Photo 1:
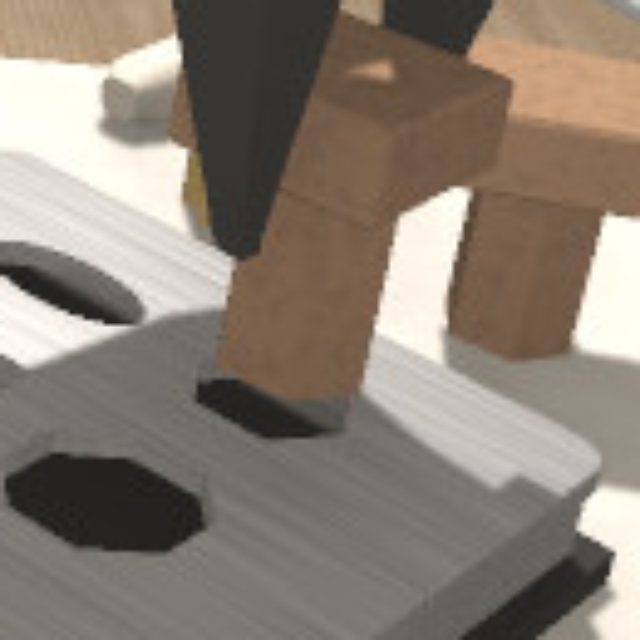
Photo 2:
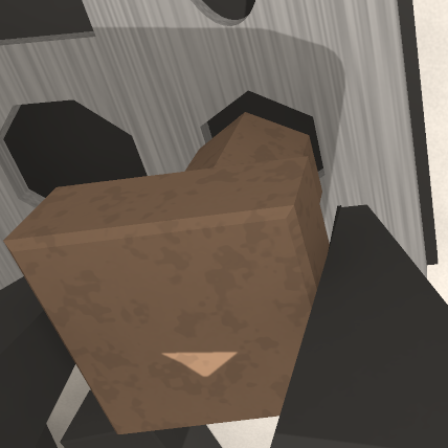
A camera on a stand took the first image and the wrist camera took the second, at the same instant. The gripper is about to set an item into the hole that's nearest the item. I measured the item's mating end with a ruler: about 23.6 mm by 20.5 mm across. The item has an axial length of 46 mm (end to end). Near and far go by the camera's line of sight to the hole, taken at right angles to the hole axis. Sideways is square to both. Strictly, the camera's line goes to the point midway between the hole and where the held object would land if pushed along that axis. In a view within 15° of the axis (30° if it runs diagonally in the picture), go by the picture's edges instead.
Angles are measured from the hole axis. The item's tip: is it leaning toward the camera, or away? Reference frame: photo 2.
away
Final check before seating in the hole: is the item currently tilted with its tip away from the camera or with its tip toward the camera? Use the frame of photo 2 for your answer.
It is tilted with its tip 2° away from the camera.
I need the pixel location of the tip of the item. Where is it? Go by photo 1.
(289, 360)
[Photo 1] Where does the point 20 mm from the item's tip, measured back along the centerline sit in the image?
(315, 234)
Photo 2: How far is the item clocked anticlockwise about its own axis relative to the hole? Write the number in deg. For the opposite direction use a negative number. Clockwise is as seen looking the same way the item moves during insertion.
+2
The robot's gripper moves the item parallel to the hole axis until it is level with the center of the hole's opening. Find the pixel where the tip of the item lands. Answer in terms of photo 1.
(281, 397)
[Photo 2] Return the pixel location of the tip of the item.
(262, 170)
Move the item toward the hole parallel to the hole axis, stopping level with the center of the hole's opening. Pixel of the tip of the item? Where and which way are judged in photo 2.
(268, 156)
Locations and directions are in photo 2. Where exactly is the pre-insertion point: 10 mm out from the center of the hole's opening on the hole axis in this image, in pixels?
(253, 175)
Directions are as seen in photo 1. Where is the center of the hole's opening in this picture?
(272, 395)
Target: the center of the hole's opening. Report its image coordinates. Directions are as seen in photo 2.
(264, 151)
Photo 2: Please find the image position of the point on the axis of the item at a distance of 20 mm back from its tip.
(239, 226)
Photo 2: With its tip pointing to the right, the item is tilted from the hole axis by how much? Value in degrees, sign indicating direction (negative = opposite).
-1
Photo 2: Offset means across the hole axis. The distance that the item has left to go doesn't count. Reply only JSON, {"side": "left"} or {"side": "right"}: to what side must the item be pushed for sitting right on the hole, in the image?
{"side": "left"}
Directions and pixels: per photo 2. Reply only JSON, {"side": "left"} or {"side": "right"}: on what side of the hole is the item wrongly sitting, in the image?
{"side": "right"}
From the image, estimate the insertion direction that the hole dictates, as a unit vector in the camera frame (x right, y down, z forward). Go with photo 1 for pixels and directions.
[-0.15, 0.92, 0.36]
